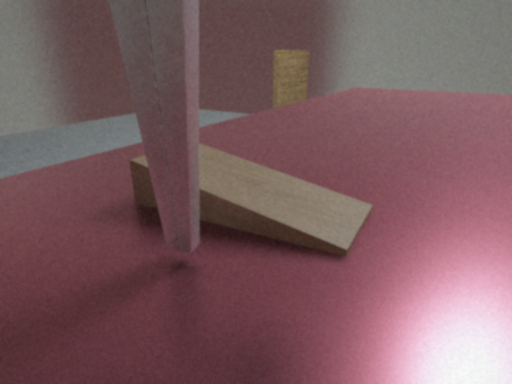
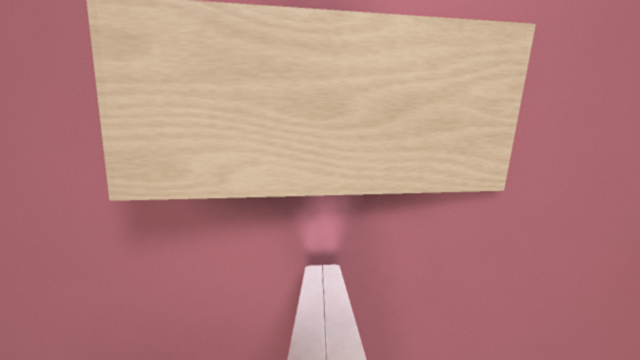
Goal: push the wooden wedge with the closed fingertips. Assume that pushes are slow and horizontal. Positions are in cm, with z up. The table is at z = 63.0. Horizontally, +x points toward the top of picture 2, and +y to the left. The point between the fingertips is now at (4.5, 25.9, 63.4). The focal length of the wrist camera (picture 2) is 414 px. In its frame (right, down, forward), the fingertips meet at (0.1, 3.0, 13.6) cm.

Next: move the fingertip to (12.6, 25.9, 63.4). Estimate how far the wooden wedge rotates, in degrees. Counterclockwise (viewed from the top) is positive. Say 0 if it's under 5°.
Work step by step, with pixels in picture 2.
The push goes from (322, 271) to (322, 3).
In picture 2, it goes mostly up.
The center of mass is at (277, 103).
The push's line passes right of the center of mass.
Pushing up, right of the center of mass, turns it counterclockwise.
Answer: 47
